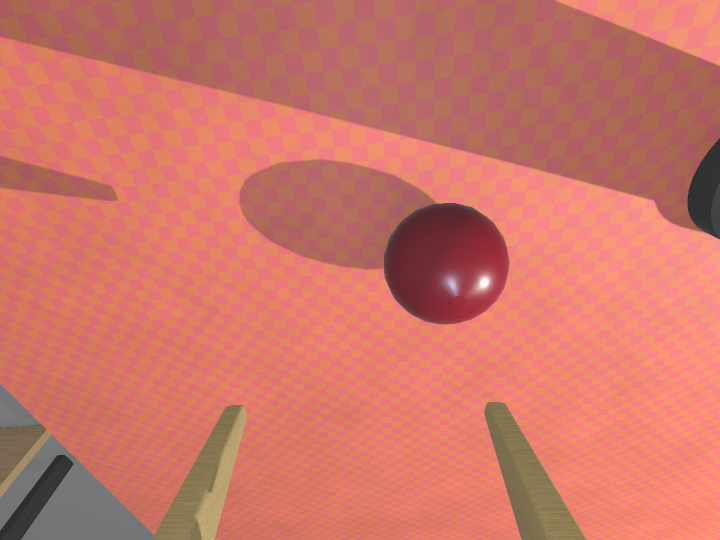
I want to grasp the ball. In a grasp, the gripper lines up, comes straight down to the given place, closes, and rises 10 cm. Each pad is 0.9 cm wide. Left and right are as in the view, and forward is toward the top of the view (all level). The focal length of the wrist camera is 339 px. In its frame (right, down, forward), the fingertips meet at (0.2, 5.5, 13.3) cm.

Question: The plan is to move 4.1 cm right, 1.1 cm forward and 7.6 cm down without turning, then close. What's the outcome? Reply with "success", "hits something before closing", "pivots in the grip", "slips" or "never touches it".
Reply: success

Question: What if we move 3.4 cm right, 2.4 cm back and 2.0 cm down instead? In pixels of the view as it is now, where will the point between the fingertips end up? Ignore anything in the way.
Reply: (434, 403)

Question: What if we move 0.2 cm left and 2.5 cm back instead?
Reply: (359, 445)

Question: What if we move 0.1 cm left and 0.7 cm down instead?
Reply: (363, 395)

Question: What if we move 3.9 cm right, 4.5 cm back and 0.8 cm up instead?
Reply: (452, 488)
